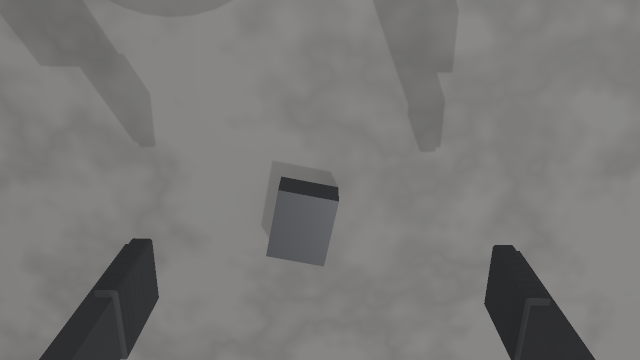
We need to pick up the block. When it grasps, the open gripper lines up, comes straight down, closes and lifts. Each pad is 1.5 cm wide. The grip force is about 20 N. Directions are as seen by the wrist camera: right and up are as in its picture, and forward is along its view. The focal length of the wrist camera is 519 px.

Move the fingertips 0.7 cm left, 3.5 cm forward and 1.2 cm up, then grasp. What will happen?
The fingers miss it, and close on air.

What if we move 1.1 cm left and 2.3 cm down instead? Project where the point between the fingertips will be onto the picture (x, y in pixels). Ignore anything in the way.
[278, 359]

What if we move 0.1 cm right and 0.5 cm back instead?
[325, 275]

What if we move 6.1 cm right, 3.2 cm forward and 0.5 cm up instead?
[509, 239]

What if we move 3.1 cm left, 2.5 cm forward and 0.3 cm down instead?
[220, 266]

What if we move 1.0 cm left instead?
[281, 271]
